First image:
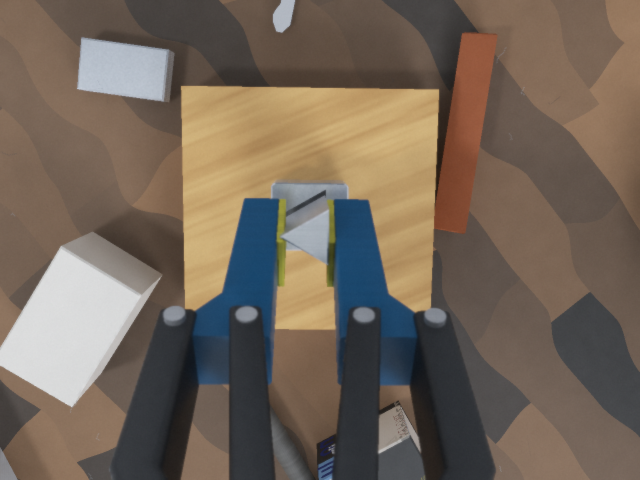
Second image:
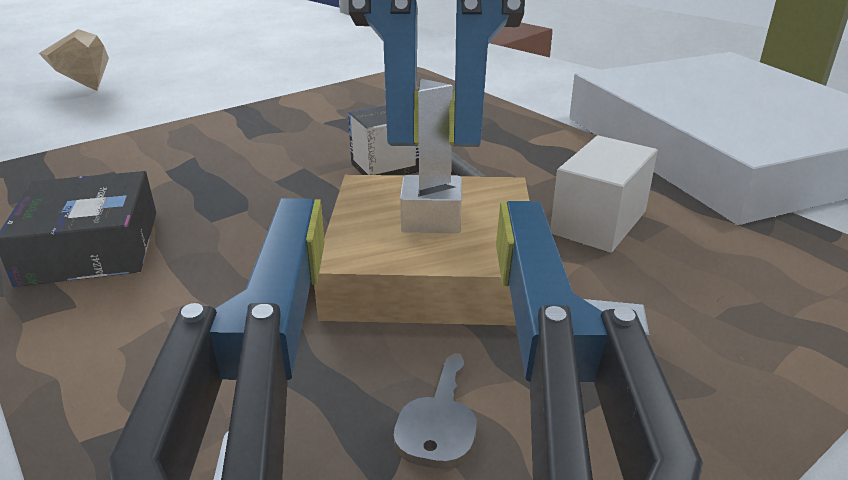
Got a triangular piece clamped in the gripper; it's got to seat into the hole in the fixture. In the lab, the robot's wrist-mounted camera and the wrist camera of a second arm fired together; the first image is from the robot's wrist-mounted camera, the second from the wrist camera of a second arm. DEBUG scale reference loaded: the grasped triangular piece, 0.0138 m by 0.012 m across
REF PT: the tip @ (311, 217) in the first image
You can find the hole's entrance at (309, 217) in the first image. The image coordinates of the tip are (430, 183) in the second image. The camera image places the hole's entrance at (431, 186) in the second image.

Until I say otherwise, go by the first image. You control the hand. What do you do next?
It's lined up and straight, so guide it straight in.
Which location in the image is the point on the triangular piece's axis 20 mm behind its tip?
(311, 227)
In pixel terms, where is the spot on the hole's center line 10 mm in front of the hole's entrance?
(309, 221)
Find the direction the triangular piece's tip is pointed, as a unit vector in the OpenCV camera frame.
[-0.02, -0.15, 0.99]
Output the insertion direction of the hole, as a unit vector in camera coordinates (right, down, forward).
[-0.02, -0.15, 0.99]
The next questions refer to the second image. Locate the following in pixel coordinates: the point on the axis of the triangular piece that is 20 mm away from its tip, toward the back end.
(430, 134)
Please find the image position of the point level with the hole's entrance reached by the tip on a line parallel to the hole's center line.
(430, 186)
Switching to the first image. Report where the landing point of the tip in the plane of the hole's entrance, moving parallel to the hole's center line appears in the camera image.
(311, 217)
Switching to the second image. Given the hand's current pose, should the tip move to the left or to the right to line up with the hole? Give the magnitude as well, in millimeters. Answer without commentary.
0.5 mm right
